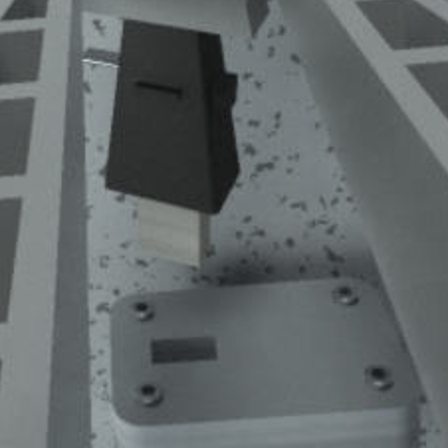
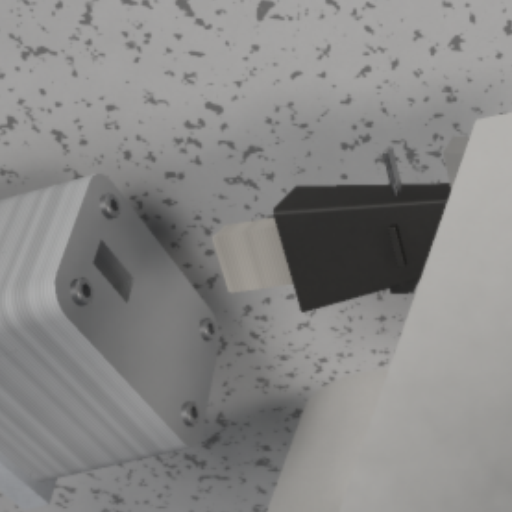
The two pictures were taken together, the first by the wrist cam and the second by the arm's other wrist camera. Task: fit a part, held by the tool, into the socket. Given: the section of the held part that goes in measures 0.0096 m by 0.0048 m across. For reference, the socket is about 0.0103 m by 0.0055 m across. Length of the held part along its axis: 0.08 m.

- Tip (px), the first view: (174, 249)
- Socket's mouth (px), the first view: (183, 349)
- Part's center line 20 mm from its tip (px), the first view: (172, 132)
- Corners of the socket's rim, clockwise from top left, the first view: (150, 340), (214, 335), (218, 359), (152, 364)
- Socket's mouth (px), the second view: (114, 271)
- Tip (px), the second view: (225, 259)
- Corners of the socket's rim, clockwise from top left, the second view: (101, 238), (134, 279), (127, 303), (92, 263)
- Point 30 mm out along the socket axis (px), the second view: (284, 227)
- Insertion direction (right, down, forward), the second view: [-0.96, 0.24, 0.14]
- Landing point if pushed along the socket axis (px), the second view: (107, 289)
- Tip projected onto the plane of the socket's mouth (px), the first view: (184, 369)

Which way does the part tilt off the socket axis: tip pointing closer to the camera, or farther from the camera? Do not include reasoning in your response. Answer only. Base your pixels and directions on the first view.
Farther

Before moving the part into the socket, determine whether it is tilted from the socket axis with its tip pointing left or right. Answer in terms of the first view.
Left

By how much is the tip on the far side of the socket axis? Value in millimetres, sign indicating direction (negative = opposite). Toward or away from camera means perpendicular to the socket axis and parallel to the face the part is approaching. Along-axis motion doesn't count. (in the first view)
-4

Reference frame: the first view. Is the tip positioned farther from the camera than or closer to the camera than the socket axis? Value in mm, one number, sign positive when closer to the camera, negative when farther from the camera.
4

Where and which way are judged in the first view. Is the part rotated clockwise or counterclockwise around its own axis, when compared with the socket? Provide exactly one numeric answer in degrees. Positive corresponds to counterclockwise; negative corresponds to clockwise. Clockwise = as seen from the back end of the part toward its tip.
-25.1

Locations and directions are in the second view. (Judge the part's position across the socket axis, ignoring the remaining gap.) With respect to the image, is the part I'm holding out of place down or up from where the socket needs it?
down

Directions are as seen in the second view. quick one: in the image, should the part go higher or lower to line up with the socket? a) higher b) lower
a
